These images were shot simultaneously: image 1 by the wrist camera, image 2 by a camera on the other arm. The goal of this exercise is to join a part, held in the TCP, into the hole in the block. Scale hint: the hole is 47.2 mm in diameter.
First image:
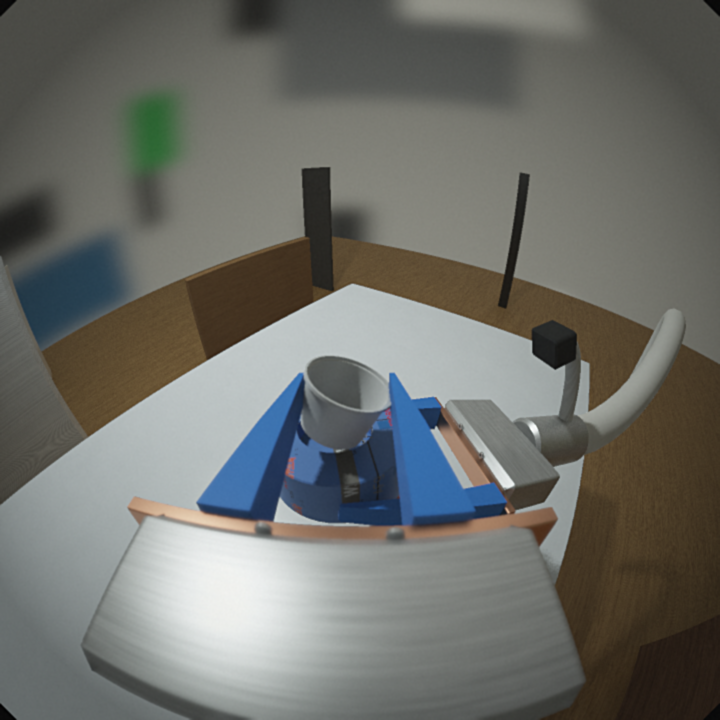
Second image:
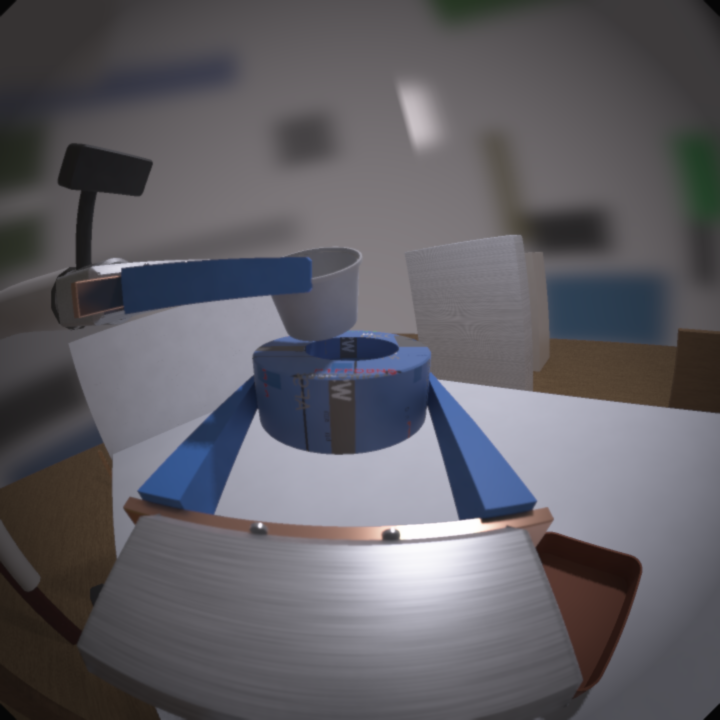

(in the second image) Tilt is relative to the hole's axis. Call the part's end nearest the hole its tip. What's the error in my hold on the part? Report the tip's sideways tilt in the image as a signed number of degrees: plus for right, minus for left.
7.6°
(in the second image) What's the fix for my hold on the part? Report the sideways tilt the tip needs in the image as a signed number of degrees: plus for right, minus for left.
-7.6°
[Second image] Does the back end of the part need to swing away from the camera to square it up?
Yes
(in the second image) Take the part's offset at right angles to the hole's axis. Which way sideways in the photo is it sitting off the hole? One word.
left
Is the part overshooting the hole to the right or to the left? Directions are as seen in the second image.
left
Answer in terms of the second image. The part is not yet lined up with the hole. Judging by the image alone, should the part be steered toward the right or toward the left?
Toward the right
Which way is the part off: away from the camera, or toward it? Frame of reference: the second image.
away
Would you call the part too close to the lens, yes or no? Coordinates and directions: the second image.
No
